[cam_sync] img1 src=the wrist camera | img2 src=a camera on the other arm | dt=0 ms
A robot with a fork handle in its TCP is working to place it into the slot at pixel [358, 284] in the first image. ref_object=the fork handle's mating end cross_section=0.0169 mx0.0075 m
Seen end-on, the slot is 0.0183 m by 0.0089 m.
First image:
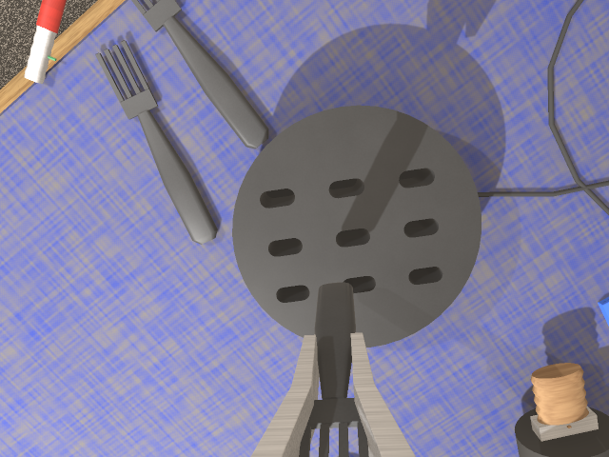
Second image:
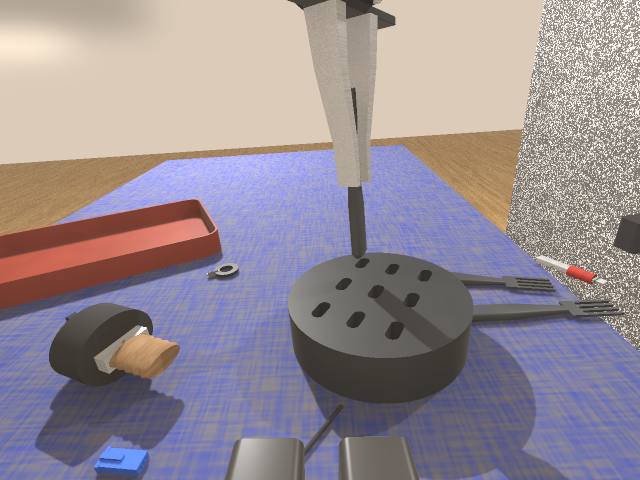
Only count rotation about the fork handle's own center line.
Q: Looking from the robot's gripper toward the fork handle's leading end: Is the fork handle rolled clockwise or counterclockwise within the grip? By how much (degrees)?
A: counterclockwise, 2 degrees
